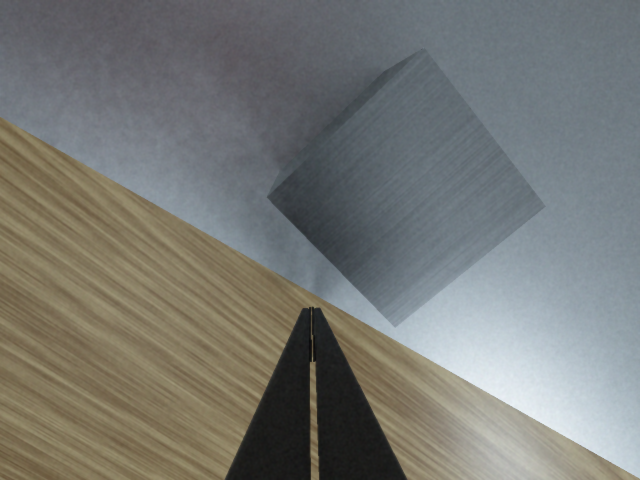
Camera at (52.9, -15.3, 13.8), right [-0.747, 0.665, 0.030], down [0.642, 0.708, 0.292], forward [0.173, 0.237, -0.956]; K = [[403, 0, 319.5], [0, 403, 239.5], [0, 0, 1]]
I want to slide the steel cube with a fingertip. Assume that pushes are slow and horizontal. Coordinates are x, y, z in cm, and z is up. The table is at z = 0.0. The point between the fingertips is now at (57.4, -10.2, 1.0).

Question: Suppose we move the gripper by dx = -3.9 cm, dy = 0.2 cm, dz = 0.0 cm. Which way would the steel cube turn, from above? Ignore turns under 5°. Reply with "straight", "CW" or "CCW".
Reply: CCW
